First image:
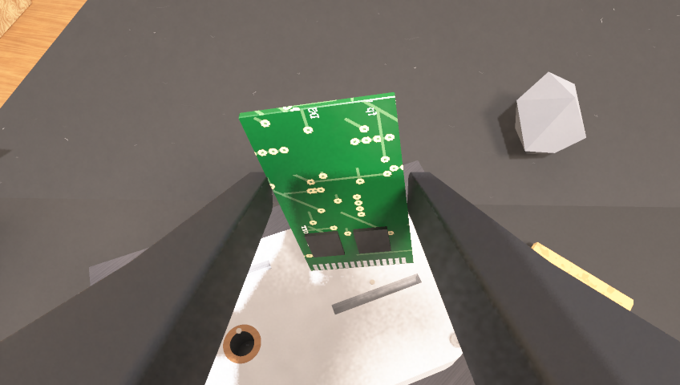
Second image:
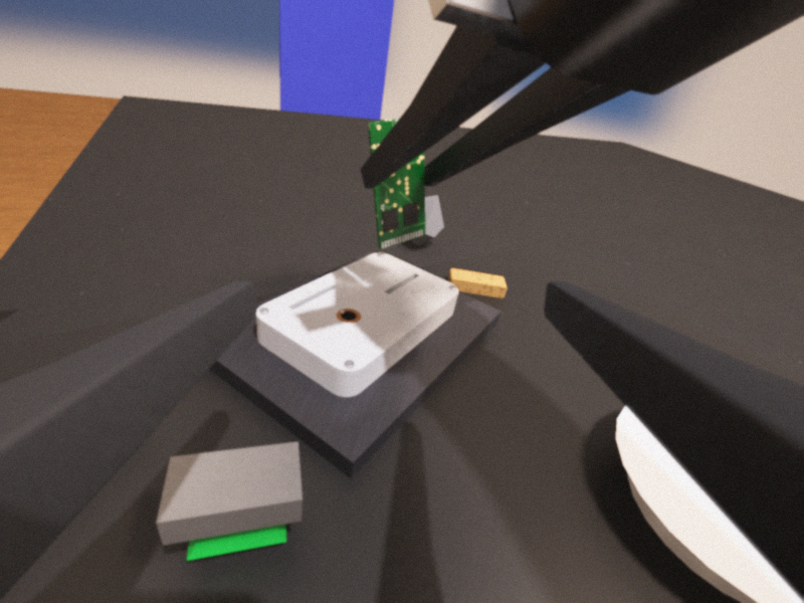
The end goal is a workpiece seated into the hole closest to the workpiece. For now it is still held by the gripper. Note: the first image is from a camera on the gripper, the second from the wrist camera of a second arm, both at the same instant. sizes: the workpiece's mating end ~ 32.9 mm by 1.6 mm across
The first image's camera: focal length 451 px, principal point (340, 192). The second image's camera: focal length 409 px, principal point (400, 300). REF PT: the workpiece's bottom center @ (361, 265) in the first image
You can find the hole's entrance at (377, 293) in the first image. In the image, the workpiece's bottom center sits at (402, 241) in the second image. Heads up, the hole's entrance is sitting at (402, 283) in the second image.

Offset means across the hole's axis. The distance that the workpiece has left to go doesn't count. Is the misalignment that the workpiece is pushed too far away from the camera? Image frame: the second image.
No
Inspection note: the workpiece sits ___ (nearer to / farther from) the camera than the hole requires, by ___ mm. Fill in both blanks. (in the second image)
Nearer to, 5 mm
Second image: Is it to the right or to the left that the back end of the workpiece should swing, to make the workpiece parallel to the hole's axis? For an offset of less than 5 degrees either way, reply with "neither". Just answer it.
Right
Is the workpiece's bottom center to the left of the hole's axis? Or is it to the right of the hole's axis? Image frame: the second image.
Left
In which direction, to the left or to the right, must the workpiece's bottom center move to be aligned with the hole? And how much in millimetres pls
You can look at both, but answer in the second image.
Right, 4 mm
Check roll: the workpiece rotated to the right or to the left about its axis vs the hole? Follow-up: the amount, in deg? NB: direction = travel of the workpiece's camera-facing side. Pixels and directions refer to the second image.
Left, 20 degrees
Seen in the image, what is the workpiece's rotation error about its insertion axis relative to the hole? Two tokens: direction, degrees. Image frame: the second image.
clockwise 20
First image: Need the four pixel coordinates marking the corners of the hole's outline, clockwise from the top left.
(331, 304), (417, 273), (421, 282), (335, 314)
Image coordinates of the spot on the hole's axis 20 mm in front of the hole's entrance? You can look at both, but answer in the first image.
(379, 274)
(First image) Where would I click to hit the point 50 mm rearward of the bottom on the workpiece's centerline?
(330, 159)
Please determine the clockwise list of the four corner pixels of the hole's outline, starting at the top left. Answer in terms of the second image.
(383, 291), (415, 273), (419, 275), (389, 294)
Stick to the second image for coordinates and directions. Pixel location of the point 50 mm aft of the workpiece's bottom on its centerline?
(398, 153)
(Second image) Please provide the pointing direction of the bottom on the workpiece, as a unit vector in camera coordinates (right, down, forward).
[0.05, 0.85, 0.52]
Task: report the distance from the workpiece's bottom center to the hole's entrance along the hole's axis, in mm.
31 mm
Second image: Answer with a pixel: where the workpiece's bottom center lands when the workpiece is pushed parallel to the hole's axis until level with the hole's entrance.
(395, 285)
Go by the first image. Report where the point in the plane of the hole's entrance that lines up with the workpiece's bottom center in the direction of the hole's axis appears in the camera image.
(360, 296)
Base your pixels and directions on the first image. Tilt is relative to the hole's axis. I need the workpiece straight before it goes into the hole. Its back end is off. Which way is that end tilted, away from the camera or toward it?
Away from the camera.
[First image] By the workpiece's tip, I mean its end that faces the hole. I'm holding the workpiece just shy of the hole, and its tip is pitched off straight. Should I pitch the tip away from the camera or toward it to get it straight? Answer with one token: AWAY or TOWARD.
AWAY
